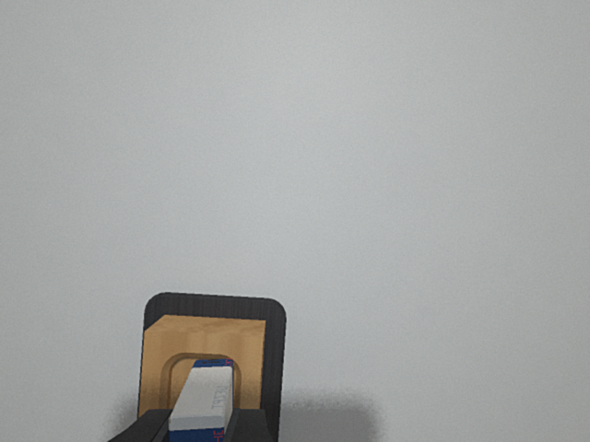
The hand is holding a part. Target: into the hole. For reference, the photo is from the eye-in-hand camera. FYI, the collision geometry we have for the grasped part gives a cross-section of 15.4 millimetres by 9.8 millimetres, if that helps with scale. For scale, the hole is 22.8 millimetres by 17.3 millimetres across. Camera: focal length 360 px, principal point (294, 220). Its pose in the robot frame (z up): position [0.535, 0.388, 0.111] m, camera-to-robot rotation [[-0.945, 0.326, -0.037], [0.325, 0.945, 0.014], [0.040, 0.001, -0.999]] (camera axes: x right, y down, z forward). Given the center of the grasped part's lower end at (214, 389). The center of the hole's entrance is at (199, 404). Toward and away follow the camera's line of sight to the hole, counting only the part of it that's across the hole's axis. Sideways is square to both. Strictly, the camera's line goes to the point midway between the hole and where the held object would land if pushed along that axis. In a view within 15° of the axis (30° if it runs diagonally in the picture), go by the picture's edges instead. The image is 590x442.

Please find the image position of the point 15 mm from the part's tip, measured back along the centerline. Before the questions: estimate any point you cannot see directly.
(205, 422)
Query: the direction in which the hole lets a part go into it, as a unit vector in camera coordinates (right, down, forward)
[-0.04, 0.00, 1.00]
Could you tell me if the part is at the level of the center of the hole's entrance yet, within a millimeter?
yes
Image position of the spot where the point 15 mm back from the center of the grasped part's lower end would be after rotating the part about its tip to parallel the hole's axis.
(201, 422)
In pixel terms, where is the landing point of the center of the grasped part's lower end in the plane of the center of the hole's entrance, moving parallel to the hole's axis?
(214, 388)
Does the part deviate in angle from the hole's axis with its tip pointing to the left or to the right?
left
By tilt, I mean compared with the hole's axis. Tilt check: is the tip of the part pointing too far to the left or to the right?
left
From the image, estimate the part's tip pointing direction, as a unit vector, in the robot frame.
[0.06, -0.02, -1.00]
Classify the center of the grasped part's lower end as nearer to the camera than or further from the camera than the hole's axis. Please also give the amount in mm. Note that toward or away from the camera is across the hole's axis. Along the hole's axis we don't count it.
5 mm nearer
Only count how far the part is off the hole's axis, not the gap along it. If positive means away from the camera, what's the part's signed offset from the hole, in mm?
-5 mm
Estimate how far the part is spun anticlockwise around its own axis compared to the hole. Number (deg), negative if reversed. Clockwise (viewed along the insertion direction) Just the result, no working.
+3.9
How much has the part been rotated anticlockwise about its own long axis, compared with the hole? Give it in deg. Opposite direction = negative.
+3.9
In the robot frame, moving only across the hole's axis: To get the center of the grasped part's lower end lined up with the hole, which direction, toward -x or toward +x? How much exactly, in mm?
5 mm +x
